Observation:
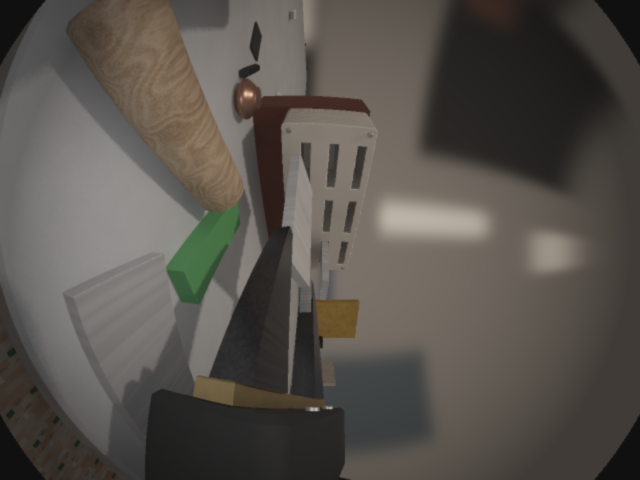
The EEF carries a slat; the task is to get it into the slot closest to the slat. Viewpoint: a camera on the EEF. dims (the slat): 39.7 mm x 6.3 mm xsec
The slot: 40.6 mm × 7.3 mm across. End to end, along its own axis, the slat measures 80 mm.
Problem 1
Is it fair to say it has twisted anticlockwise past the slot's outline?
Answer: Yes

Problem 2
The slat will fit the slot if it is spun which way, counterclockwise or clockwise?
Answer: clockwise

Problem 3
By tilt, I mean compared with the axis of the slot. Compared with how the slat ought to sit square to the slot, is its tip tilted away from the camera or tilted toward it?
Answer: Toward it

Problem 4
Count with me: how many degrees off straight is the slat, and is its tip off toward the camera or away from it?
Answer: 11 degrees, toward the camera.
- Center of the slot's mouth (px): (305, 166)
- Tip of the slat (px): (302, 173)
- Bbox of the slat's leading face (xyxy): [291, 152, 312, 191]
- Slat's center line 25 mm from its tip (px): (300, 198)
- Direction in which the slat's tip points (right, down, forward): [0.00, -0.86, 0.51]
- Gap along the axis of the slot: 12 mm
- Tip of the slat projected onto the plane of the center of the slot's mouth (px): (303, 166)
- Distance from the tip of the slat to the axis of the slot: 2 mm
